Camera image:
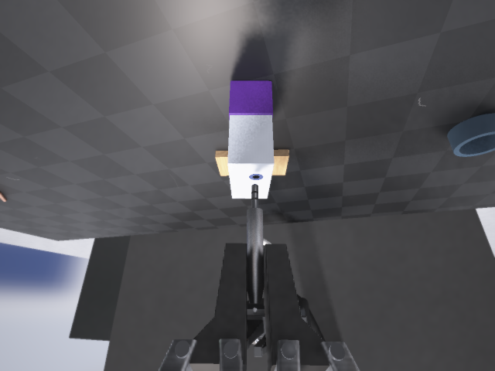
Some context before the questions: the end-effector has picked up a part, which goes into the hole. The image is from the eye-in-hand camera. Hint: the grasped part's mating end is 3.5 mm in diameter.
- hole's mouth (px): (256, 176)
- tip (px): (254, 184)
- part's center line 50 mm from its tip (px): (255, 288)
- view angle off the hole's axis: 63°
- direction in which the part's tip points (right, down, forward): [0.01, -0.91, 0.42]
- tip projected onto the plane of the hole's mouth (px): (254, 174)
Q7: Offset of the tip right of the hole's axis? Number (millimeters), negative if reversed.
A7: -0.7
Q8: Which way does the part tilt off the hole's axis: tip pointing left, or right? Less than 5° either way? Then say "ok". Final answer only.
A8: ok
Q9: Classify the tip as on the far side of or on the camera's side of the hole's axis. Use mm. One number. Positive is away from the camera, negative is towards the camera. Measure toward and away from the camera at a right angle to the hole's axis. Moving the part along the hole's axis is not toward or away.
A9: -3.3
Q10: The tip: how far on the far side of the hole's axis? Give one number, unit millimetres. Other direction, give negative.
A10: -3.3
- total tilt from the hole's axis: 0°
